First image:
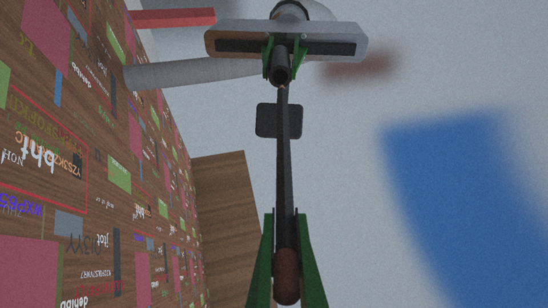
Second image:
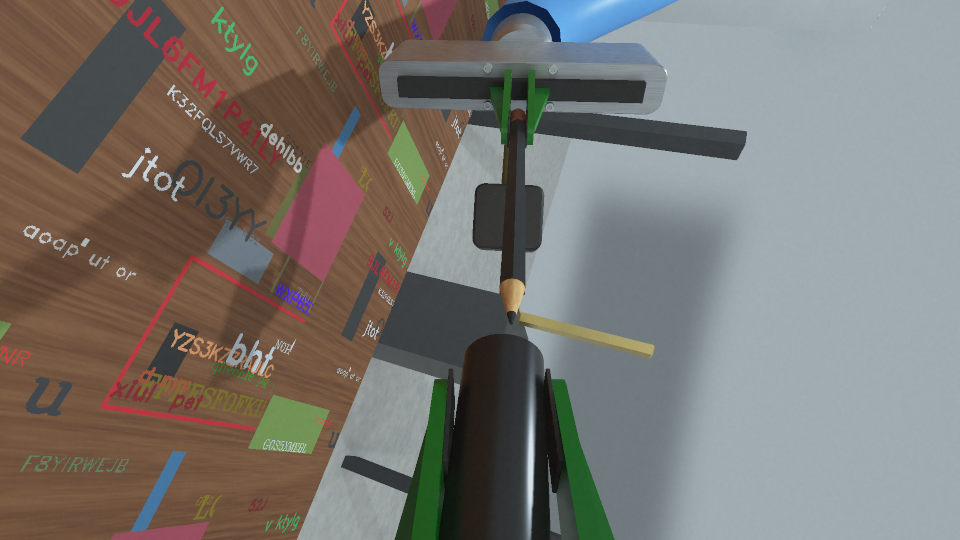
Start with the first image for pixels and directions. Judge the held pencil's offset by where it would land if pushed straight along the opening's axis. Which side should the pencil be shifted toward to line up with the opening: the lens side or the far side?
the lens side

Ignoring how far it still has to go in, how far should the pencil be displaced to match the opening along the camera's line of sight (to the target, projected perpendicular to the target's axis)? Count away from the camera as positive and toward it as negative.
-1.4 mm

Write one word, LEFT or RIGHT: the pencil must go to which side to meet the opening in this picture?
LEFT
